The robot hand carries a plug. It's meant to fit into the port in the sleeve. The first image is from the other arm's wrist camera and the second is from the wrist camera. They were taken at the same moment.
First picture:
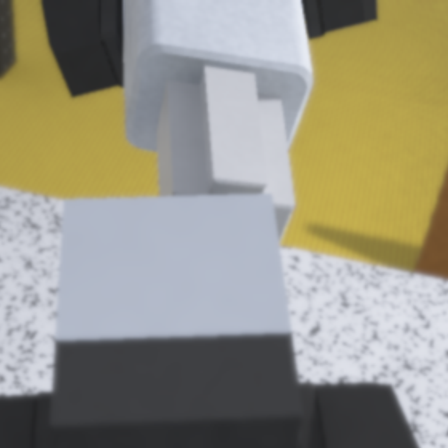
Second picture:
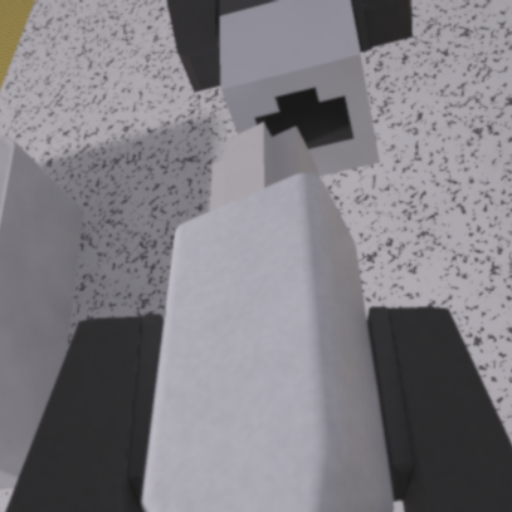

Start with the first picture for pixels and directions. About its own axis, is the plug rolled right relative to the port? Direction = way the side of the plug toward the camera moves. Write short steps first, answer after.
Across its tip, its midline runs from (167, 219) to (285, 232)
Matched to the port, that would run from (166, 227) to (287, 223)
So it's rolled about 11° right
Answer: yes
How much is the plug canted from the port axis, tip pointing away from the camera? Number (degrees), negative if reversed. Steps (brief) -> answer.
Tip at (227, 225)
30 mm back along its center line: (208, 15)
If it were straight, that would be at (210, 51)
The difference has a component of 37.4 px toward the camera
At about 8.73 px/mm, that's 37.4 / 8.73 = 4.3 mm
Its tail end leans asin(4.3 / 30) = 8° that way, so its tip points away from the camera
Answer: 8
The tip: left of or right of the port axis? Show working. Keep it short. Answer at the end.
Tip at (227, 225), port at (171, 272)
Gap along the axis ≈ 5.8 mm
Pushed straight in, it lands at (231, 267)
Its miss has a component of 60.0 px right
Scale that way ≈ 10.94 px/mm
Offset = 60.0 / 10.94 = 5.5 mm
Answer: right
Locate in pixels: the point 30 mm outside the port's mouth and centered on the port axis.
(163, 84)
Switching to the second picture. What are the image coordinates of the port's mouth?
(305, 128)
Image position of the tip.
(265, 165)
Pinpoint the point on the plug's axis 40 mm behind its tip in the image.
(269, 414)
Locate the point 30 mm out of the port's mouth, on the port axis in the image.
(325, 308)
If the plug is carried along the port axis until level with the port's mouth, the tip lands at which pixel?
(264, 135)
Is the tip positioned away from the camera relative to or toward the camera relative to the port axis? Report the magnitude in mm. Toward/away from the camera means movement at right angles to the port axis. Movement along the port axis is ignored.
away, 0.6 mm
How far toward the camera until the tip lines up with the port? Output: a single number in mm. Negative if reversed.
0.6
